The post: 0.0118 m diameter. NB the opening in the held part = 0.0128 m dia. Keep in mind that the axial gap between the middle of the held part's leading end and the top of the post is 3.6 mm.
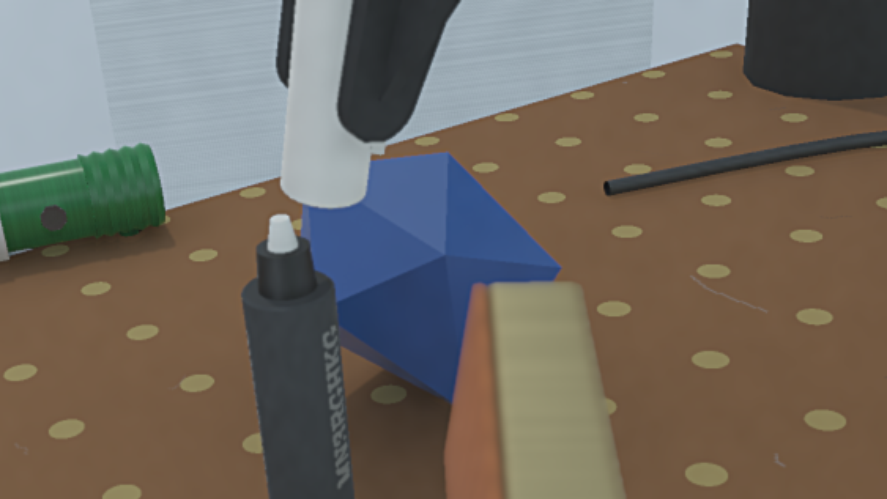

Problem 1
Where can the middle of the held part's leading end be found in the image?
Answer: (323, 188)
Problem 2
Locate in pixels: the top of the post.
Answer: (279, 218)
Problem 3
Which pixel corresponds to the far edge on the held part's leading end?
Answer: (321, 168)
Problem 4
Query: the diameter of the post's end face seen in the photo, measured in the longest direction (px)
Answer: 18 px
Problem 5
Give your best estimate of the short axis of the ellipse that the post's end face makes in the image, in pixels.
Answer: 7 px
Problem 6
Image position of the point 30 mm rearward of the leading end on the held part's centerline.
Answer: (339, 37)
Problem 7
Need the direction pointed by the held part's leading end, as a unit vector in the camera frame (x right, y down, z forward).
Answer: [-0.10, 0.79, 0.61]
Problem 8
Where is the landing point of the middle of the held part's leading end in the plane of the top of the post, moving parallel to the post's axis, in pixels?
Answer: (324, 205)
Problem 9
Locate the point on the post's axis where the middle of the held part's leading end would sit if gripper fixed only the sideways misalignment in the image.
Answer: (277, 200)
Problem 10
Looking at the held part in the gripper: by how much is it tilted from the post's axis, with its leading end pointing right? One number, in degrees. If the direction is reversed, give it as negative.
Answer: -10.4
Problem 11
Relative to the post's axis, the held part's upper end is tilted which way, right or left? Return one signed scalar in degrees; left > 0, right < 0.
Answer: -10.4
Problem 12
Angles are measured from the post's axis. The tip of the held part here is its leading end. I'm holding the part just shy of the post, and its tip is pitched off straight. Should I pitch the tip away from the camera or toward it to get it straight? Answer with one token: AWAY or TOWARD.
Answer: TOWARD
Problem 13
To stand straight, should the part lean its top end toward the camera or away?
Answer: away
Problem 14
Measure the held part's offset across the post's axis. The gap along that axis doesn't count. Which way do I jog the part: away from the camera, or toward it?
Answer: toward
